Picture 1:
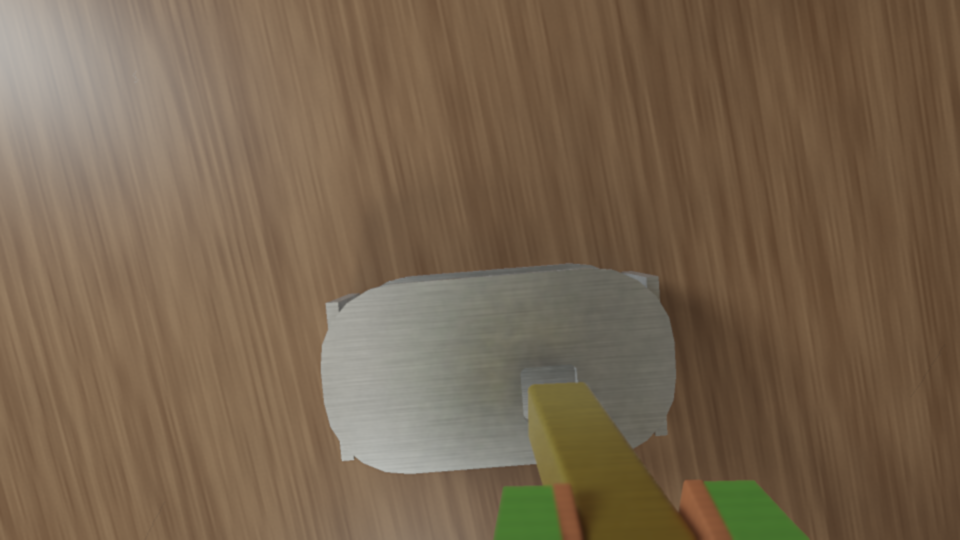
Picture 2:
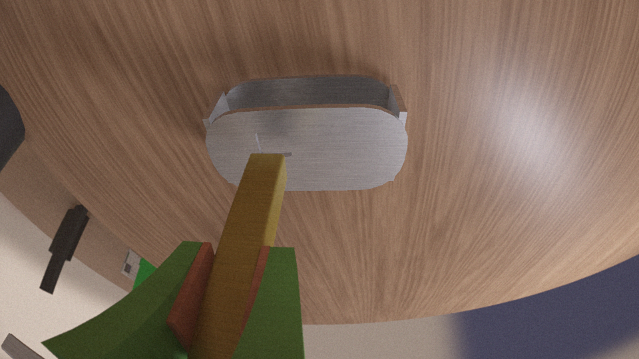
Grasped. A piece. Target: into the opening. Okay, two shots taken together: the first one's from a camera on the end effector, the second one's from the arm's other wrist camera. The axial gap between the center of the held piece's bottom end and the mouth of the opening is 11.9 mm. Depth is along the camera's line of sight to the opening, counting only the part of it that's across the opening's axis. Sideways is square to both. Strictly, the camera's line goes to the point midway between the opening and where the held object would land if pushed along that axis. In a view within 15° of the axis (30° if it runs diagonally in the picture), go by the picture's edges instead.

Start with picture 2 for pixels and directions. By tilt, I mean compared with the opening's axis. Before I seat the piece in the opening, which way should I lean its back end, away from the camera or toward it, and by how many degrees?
Away from the camera, by 3 degrees.
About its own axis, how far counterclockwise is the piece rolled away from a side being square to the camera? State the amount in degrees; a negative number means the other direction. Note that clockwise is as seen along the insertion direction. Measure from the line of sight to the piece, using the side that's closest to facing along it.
19
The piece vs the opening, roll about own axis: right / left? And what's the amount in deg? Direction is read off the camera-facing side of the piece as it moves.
Right, 3 deg
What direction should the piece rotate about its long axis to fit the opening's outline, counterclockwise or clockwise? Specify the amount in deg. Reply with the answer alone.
Counterclockwise, 3 deg
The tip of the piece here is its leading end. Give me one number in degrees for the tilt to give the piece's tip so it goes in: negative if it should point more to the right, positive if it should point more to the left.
+3°
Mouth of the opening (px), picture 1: [550, 393]
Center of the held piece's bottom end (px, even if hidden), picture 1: [557, 410]
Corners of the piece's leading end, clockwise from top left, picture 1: [530, 386], [583, 384], [583, 434], [531, 436]
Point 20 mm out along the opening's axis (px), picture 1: [563, 423]
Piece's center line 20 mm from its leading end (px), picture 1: [578, 455]
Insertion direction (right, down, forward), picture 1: [0.00, -0.07, 1.00]
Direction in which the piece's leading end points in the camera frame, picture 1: [-0.04, -0.13, 0.99]
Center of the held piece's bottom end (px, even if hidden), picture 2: [269, 165]
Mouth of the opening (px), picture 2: [273, 145]
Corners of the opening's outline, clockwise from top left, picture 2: [254, 132], [288, 131], [292, 156], [261, 157]
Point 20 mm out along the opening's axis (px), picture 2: [265, 181]
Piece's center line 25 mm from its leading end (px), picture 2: [254, 218]
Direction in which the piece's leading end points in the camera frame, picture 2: [0.07, -0.70, 0.71]
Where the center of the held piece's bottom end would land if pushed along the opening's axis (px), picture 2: [273, 144]
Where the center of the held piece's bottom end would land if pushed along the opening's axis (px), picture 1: [550, 394]
